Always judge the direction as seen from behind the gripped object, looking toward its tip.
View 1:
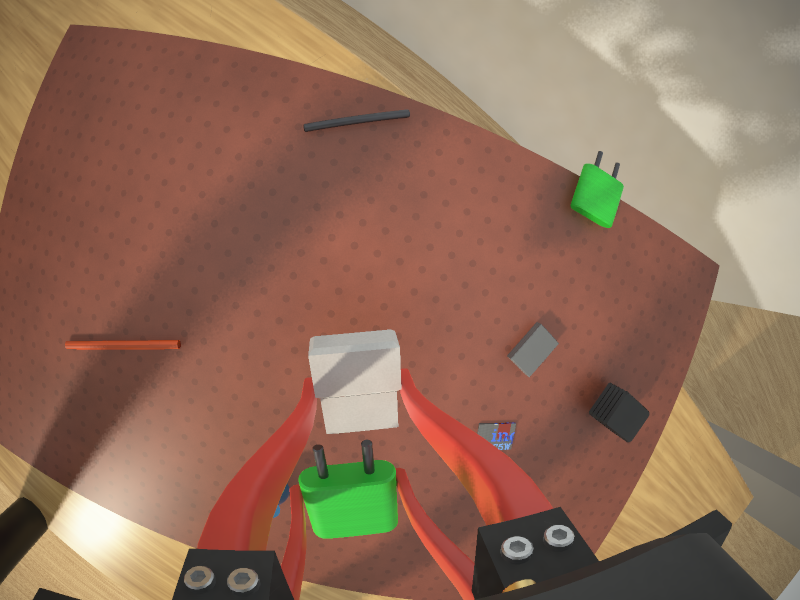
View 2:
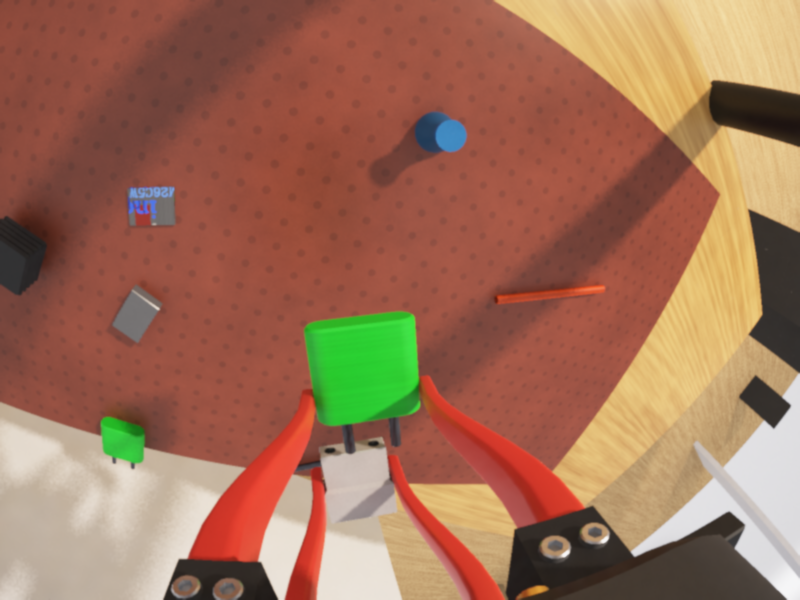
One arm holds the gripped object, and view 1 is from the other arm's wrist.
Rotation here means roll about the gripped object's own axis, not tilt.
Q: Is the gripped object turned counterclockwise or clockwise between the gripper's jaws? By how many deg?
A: Counterclockwise, 5°
